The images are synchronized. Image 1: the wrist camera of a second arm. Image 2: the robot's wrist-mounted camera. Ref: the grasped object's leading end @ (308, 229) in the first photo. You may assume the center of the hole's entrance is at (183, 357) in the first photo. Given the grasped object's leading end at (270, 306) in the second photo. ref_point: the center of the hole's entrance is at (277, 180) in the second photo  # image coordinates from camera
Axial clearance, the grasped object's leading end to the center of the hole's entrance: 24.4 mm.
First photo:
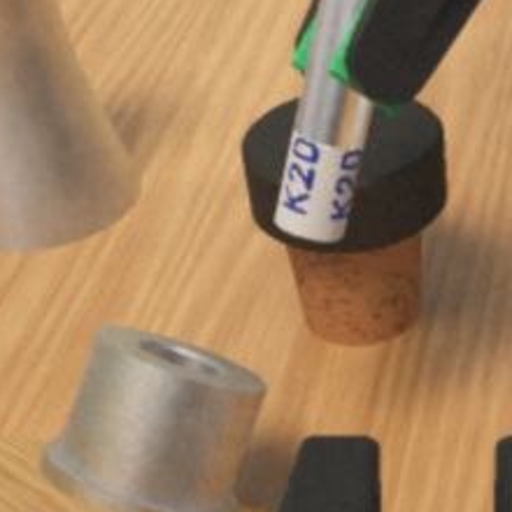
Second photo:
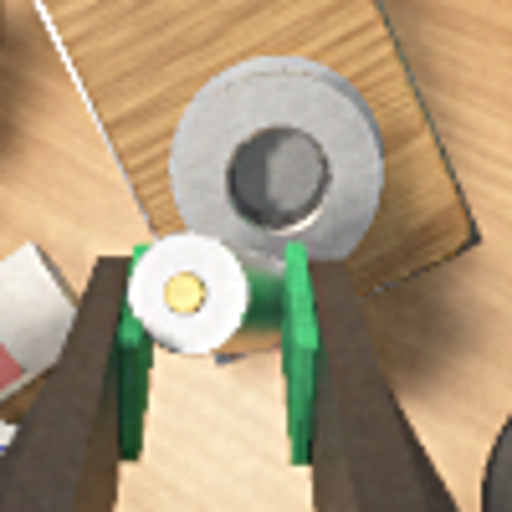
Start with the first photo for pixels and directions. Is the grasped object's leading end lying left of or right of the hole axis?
right
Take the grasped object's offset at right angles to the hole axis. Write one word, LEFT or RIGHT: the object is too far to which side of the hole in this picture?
RIGHT
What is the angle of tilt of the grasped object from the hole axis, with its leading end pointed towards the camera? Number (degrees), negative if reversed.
-13
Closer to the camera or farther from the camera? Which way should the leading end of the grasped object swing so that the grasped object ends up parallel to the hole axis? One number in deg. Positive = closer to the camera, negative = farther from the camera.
+13
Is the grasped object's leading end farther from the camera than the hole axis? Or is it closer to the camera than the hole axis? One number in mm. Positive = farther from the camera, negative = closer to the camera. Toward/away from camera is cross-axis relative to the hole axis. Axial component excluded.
+3.7
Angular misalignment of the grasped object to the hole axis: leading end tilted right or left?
right
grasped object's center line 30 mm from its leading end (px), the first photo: (352, 31)
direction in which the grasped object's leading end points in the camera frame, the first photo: [-0.25, 0.86, 0.44]
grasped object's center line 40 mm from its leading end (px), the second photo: (196, 295)
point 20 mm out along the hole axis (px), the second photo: (279, 196)
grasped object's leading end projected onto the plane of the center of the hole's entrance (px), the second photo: (269, 273)
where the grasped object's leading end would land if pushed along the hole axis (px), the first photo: (256, 378)
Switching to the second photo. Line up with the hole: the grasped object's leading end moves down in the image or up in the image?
up
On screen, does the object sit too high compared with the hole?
No
